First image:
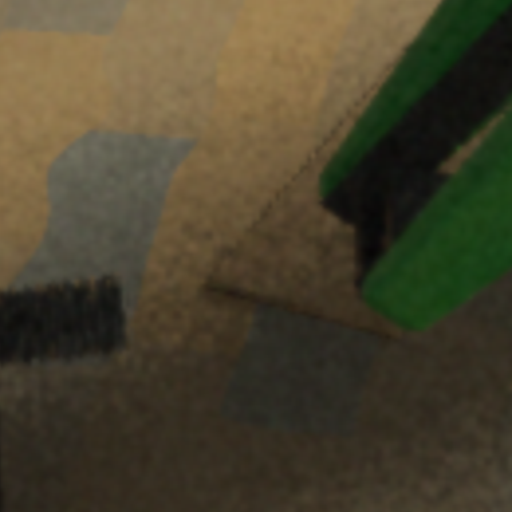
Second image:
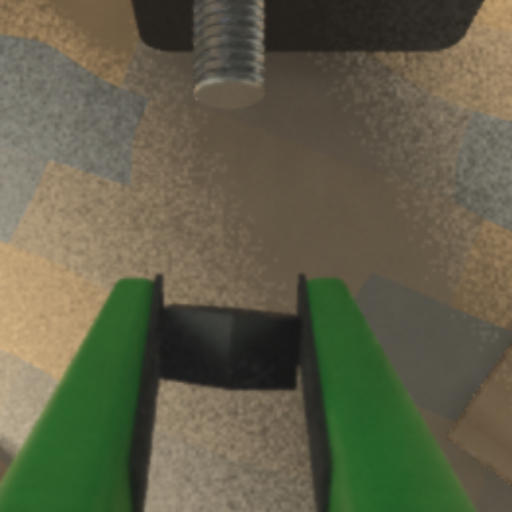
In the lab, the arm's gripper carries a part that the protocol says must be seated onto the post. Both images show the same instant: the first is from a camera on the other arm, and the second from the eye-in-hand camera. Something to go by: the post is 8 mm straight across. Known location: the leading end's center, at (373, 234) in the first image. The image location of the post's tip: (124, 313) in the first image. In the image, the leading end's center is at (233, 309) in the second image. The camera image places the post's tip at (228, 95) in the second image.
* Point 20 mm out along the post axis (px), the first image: (330, 288)
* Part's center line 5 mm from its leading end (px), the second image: (228, 361)
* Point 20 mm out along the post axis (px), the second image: (228, 279)
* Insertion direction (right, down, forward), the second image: [0.00, -0.98, 0.19]
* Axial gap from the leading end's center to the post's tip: 24.0 mm
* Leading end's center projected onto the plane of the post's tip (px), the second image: (232, 74)
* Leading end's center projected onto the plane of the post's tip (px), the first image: (123, 264)

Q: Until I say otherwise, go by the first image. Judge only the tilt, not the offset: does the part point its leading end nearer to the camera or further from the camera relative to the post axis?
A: Nearer

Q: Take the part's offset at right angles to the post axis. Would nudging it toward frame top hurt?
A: Yes

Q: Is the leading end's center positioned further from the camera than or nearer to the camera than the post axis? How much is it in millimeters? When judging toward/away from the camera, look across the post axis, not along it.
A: Nearer, 2.7 mm

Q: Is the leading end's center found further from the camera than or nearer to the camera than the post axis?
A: Nearer

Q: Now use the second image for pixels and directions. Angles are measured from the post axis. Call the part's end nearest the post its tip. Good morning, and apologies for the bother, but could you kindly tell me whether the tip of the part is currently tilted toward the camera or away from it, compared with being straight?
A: Toward

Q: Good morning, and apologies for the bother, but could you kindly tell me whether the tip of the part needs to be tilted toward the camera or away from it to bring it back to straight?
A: Away
